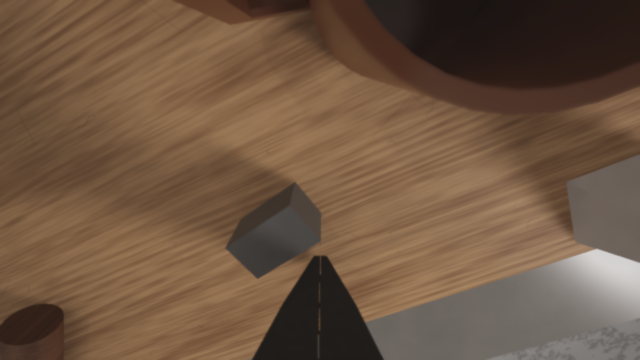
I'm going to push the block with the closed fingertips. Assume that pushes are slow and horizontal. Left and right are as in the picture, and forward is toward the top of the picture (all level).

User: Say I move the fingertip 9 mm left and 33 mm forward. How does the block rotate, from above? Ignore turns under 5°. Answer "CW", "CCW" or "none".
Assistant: CCW

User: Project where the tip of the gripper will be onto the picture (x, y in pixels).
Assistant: (301, 213)

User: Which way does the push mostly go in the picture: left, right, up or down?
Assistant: up
